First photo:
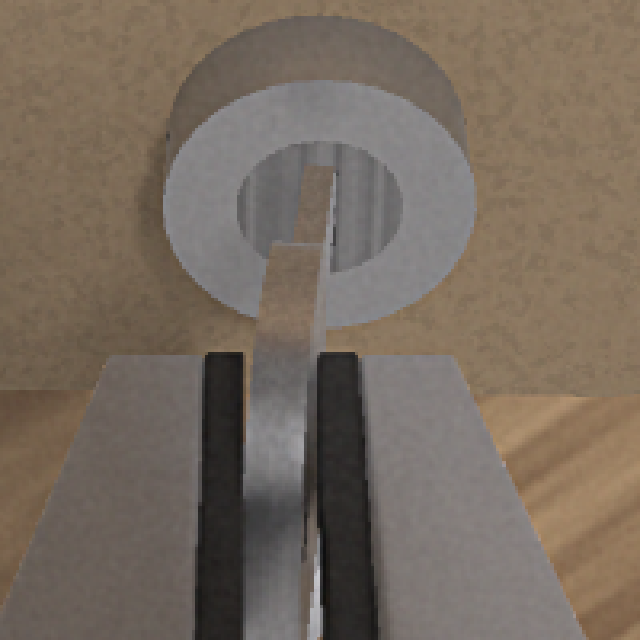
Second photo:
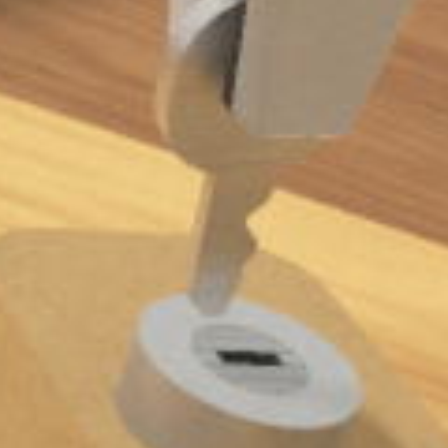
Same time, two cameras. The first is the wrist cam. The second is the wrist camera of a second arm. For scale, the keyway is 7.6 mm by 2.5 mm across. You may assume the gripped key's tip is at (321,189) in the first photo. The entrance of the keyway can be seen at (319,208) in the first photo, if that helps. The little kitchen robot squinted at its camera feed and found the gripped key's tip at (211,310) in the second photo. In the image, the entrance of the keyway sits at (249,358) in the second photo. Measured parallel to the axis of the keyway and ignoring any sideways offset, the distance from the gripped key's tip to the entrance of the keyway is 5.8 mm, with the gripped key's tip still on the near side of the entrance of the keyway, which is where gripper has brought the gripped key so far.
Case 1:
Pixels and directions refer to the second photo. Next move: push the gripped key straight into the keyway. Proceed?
Not yet. Swing the gripped key's tail end 5° right and 11° to the far side, pivoting on its tip. Shift the gripped key 5.5 mm right and 4.2 mm to the far side. Then push it straight in.
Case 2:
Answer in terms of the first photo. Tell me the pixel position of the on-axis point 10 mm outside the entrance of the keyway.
(323,301)
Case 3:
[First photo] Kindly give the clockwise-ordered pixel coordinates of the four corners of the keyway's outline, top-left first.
(304,169), (336,170), (333,246), (302,245)
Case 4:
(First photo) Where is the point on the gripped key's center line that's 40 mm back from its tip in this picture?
(271,572)
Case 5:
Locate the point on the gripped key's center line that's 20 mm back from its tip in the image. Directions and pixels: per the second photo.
(245,153)
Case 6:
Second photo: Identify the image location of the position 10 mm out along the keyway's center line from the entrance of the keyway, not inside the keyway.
(278,276)
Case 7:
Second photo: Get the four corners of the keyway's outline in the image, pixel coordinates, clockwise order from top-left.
(213,350), (275,352), (285,366), (223,364)
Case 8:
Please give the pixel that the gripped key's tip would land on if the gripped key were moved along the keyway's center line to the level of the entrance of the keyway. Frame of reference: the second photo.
(194,358)
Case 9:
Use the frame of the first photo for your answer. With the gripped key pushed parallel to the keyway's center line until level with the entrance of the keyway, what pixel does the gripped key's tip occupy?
(318,138)
